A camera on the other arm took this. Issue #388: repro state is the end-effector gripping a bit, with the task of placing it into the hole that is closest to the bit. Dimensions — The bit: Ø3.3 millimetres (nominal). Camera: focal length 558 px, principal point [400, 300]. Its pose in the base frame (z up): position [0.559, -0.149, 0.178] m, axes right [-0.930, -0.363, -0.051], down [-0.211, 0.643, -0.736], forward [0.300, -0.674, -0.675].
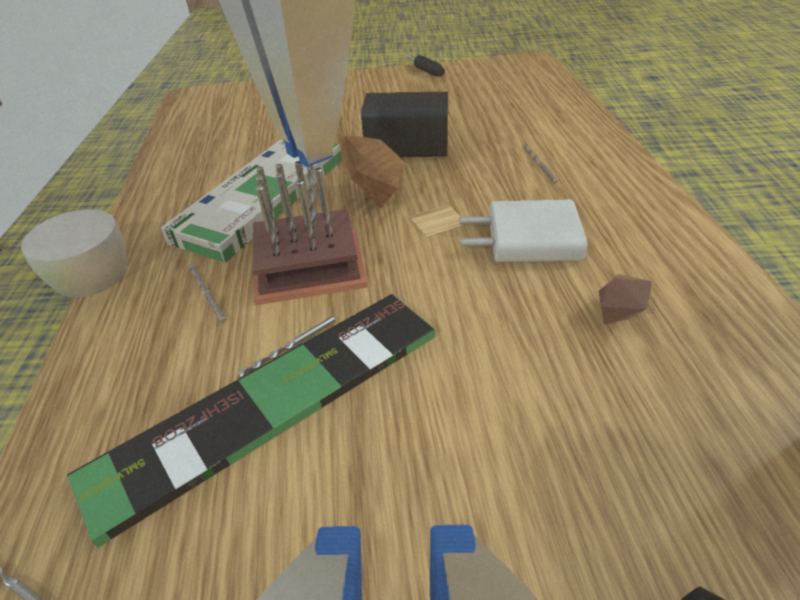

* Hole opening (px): [311, 238]
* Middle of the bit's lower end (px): [313, 225]
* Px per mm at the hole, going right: 2.1
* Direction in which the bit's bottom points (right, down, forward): [-0.02, 0.87, 0.48]
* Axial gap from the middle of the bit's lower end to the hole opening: 7 mm
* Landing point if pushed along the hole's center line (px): [315, 236]

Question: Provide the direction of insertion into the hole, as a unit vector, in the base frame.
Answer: [0.00, 0.00, -1.00]

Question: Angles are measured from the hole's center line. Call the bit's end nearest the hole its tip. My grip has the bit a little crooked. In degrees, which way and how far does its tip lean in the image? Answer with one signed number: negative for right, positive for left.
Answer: 7°

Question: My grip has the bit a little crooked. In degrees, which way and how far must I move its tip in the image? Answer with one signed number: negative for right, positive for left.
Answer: -7°

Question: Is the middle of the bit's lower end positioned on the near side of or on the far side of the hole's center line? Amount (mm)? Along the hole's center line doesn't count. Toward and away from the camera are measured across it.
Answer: 1 mm to the far side

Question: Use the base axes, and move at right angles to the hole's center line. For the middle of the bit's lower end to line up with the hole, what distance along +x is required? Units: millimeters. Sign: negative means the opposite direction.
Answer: 1

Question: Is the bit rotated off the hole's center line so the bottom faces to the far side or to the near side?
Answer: Near side

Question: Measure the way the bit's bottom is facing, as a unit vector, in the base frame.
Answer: [-0.02, 0.24, -0.97]

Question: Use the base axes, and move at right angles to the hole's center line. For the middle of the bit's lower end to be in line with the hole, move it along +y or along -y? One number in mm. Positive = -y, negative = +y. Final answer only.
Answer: -2
